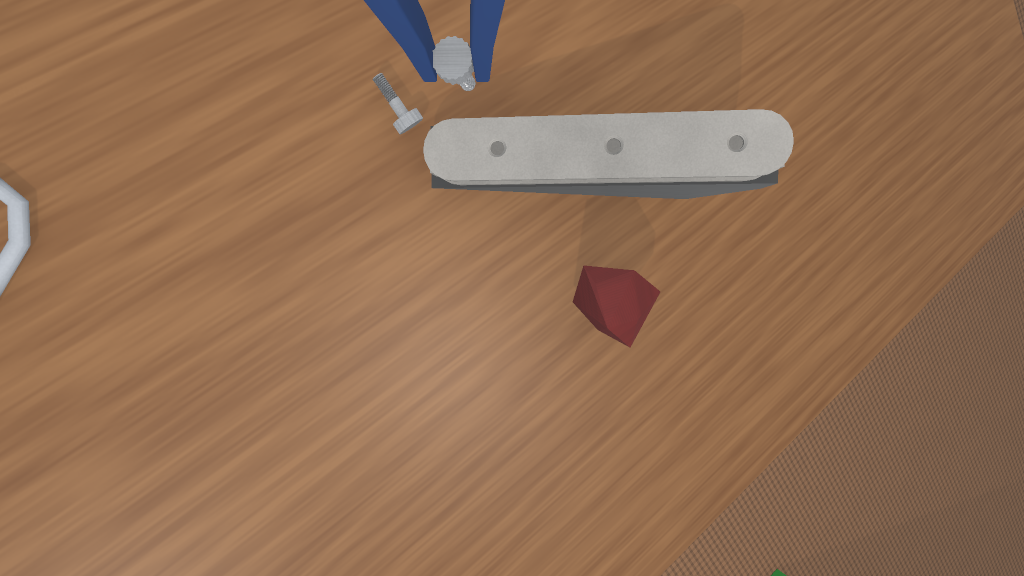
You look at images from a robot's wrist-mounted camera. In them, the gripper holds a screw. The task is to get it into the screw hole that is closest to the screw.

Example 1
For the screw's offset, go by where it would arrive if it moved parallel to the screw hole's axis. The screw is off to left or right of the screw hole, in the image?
Left
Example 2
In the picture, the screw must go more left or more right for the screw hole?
More right
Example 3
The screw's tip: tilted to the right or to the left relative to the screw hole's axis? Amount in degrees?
0°
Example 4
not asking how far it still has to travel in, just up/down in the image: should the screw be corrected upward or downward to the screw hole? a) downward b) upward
a
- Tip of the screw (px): (468, 83)
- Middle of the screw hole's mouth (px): (497, 147)
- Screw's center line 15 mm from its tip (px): (458, 67)
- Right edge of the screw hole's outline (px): (503, 147)
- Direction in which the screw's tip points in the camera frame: [0.11, -0.09, 0.99]
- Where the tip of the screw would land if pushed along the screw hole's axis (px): (485, 111)
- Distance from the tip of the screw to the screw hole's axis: 14.8 mm
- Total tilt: 1°
